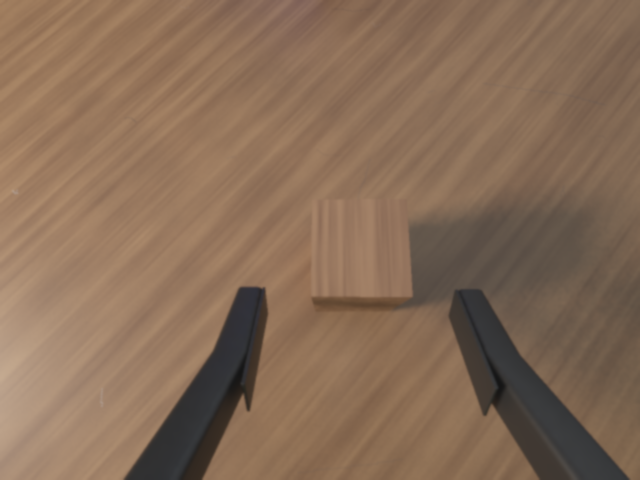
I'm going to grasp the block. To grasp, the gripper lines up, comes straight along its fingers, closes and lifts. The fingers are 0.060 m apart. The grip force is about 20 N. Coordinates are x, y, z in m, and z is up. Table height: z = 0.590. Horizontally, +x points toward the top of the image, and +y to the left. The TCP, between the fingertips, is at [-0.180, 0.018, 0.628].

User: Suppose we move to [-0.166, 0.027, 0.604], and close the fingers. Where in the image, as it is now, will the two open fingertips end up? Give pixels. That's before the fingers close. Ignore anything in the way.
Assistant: [255, 271] and [405, 273]

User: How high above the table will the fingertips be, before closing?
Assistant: 0.014 m

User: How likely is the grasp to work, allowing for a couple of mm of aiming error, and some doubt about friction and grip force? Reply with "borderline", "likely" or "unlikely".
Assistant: likely
